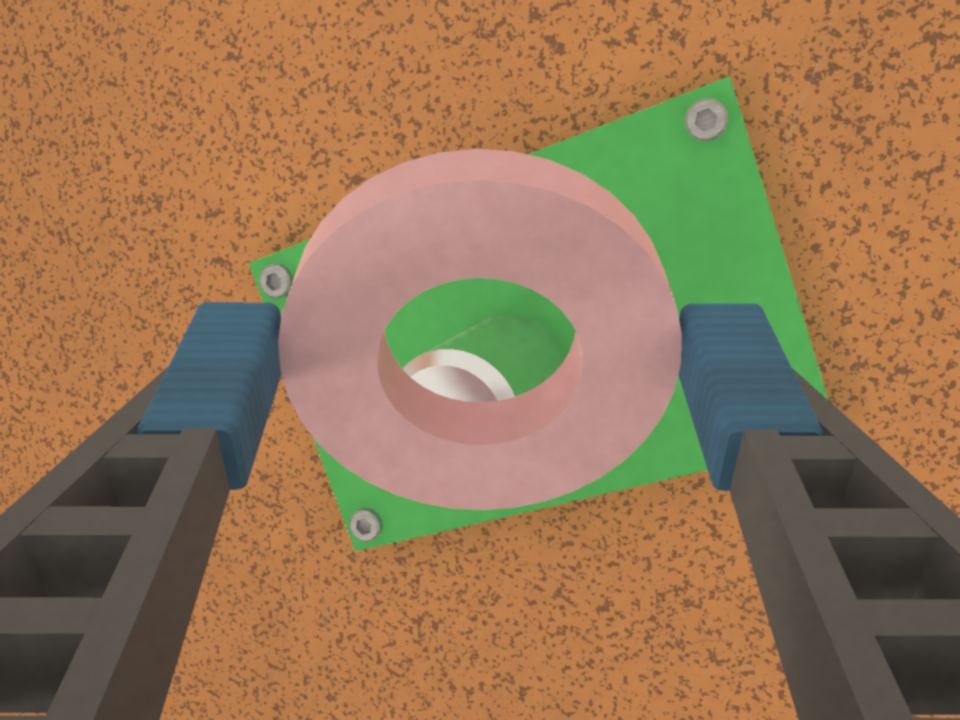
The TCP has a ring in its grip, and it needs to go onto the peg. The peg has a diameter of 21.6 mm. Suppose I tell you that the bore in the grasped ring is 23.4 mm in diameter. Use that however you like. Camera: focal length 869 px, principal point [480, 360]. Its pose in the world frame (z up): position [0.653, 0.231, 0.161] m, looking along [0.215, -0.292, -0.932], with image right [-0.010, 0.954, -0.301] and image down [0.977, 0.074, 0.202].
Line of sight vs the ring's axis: 33°
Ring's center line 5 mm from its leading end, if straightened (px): [467, 333]
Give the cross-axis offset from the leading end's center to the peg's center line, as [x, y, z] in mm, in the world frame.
[18.3, -10.6, 0.0]
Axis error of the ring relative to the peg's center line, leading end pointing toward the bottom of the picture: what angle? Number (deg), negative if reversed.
-23
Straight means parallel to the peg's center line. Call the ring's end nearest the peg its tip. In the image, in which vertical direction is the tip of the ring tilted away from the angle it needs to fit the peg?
Up
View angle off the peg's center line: 25°
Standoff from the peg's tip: 18.0 mm
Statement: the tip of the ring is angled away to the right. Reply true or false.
false
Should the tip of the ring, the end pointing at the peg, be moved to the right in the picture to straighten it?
Yes
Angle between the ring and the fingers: 0°
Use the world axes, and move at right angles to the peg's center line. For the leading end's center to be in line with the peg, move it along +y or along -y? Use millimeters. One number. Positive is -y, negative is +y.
10.6
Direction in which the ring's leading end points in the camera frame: [0.00, -0.58, 0.81]
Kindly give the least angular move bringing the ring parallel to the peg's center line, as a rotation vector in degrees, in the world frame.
[17, -24, 0]
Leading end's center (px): [480, 326]
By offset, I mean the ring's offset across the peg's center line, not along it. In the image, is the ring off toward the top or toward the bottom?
Top
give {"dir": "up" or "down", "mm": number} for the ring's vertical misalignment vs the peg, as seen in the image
{"dir": "up", "mm": 18.2}
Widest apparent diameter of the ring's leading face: 376 px
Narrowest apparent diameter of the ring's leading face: 315 px
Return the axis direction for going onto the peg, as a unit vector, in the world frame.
[0.00, 0.00, -1.00]
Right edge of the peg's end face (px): [503, 427]
